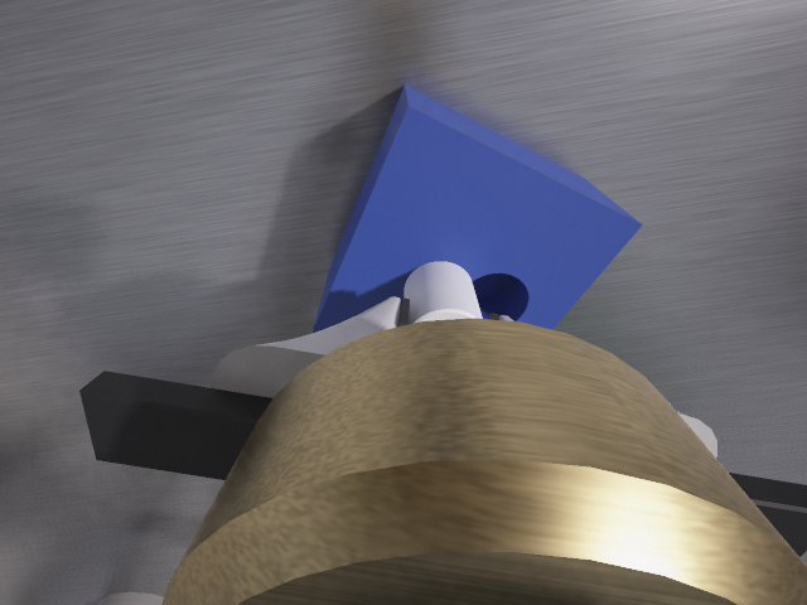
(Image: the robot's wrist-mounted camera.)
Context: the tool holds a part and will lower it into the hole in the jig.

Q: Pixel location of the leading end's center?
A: [438, 291]

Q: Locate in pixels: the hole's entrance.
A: [493, 303]

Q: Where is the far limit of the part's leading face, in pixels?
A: [446, 317]

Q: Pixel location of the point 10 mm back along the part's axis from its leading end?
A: [441, 310]

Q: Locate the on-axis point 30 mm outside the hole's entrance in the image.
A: [517, 369]

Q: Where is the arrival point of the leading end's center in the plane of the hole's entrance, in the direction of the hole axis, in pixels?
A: [438, 291]

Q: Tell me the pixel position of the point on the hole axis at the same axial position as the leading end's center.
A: [493, 303]

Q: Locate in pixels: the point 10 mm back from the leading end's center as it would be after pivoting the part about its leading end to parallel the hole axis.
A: [441, 310]

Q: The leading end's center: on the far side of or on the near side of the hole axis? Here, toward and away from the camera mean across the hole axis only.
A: Near side

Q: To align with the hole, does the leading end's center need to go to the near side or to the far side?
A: Far side

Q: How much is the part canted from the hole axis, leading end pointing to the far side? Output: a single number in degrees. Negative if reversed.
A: 0.0
